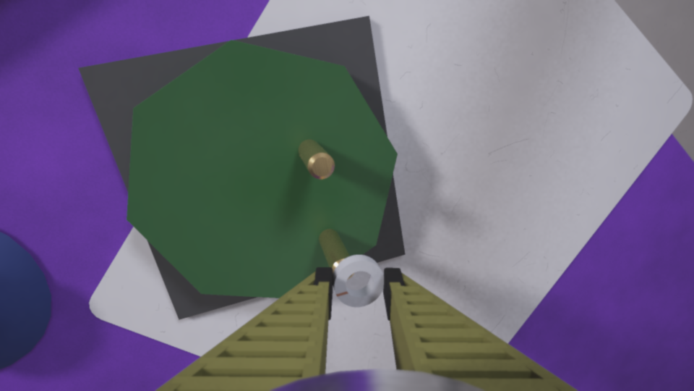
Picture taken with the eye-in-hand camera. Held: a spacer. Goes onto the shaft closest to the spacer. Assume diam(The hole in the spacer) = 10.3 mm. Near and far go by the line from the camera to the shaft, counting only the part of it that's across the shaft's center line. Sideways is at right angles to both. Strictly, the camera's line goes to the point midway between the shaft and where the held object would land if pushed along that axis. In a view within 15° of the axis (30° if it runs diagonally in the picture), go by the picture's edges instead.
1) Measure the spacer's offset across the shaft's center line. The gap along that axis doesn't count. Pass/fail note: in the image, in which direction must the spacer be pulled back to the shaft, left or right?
Left

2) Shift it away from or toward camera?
Toward

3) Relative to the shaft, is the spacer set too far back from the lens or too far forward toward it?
Too far back from the lens, 1.8 mm.
